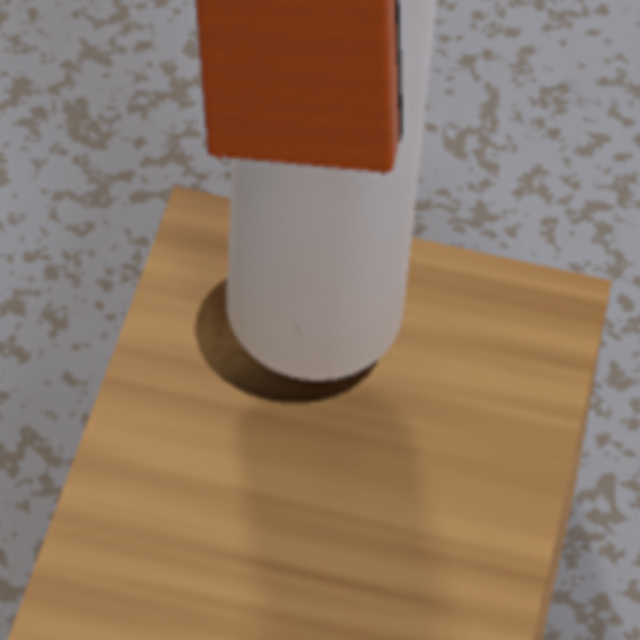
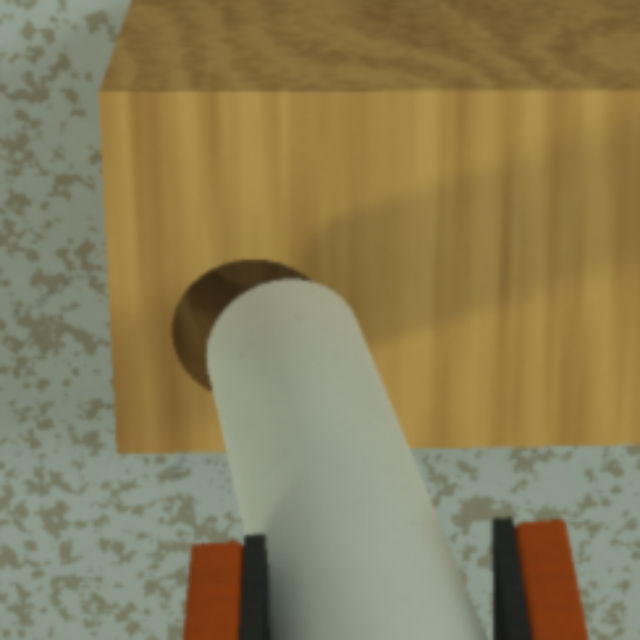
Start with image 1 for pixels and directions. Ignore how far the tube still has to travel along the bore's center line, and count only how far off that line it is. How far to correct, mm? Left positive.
1.9 mm
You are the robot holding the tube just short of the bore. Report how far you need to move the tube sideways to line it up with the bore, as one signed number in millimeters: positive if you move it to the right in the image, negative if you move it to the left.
-1.9 mm
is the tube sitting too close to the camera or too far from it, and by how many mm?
too close to the camera, 3.6 mm
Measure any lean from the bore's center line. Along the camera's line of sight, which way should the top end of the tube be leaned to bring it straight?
Away from the camera
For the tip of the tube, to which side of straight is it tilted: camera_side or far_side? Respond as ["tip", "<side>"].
["tip", "far_side"]
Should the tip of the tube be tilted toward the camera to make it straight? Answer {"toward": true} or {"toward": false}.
{"toward": true}
